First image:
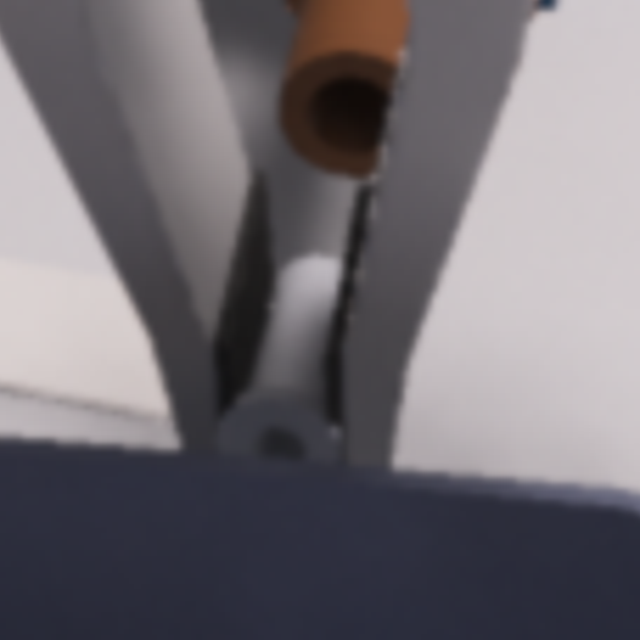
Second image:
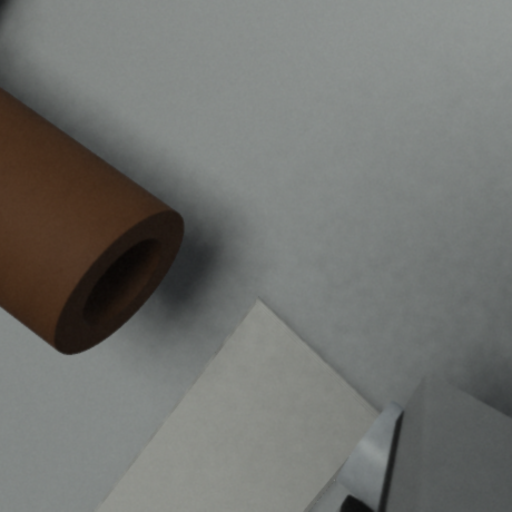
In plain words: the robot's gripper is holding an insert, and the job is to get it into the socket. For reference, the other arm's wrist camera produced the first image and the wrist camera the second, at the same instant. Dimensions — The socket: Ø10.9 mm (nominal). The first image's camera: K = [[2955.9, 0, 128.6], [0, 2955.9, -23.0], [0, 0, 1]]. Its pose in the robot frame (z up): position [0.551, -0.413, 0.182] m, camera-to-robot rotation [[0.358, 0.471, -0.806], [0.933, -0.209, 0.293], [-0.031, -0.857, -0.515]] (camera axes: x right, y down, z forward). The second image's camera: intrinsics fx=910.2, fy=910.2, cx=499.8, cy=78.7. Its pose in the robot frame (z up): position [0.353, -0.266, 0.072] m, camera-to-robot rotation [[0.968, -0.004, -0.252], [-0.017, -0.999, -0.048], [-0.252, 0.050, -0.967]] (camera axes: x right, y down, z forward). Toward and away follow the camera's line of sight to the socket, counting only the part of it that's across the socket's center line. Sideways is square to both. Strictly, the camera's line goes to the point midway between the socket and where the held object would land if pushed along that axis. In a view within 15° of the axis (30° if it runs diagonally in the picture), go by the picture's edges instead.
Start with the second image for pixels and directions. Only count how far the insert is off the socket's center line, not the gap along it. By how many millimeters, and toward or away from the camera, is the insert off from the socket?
2 mm away from the camera.
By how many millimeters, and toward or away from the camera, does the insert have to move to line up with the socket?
2 mm toward the camera.
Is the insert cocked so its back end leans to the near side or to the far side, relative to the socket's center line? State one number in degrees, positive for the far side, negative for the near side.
1
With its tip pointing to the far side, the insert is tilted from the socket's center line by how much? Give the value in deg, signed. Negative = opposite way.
-1
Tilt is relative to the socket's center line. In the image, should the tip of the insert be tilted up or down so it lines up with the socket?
down
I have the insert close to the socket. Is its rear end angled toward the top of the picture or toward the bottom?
Bottom
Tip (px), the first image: (321, 291)
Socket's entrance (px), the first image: (352, 115)
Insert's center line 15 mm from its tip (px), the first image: (297, 378)
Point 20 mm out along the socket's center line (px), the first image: (332, 214)
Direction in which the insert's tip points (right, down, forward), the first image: [0.22, -0.51, 0.83]
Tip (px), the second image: (365, 439)
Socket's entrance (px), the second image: (123, 281)
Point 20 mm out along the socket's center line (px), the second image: (270, 390)
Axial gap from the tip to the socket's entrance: 31 mm
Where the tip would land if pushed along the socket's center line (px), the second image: (139, 274)
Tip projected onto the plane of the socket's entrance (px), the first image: (353, 134)
